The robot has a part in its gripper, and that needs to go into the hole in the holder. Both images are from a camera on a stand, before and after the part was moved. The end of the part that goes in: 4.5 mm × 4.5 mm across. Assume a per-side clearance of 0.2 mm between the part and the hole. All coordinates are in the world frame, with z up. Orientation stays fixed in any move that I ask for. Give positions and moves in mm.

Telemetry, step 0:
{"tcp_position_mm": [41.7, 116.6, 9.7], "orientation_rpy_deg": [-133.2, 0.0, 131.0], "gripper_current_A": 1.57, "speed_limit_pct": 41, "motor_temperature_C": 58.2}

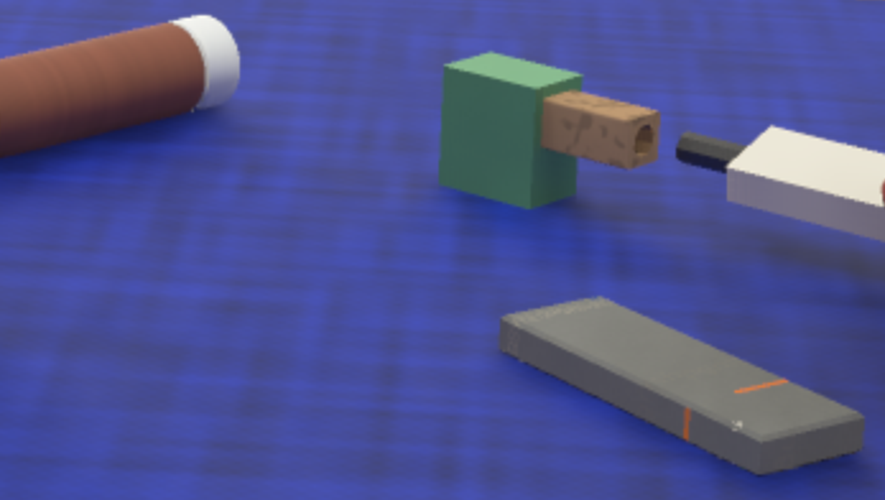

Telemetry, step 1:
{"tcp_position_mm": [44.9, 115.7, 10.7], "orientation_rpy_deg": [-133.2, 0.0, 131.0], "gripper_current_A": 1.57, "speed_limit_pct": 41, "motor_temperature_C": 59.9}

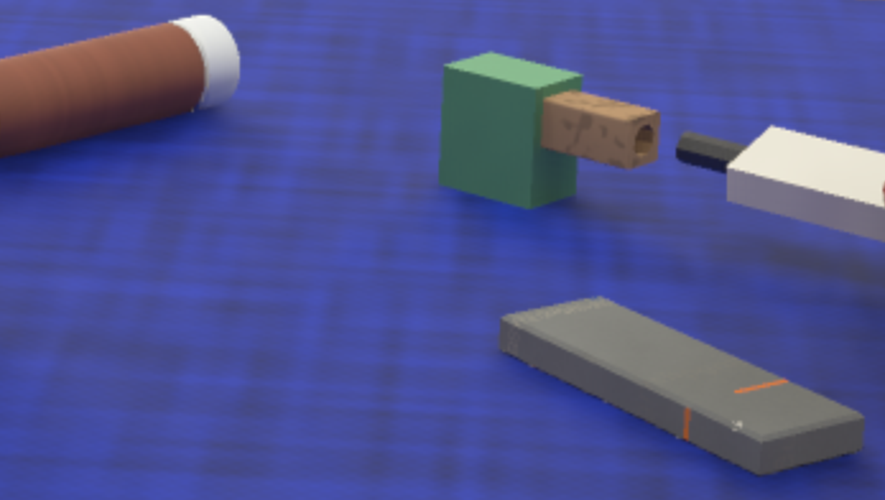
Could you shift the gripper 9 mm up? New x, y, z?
[44.9, 115.7, 19.7]

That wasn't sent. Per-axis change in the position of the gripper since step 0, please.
[3.2, -0.9, 1.0]
